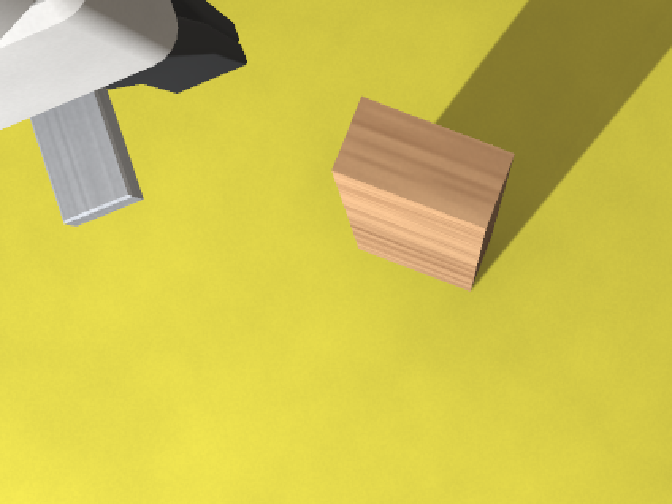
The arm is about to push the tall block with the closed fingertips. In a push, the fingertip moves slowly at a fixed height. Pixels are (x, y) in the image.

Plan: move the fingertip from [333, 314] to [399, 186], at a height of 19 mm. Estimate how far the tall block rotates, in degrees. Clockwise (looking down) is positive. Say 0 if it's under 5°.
67
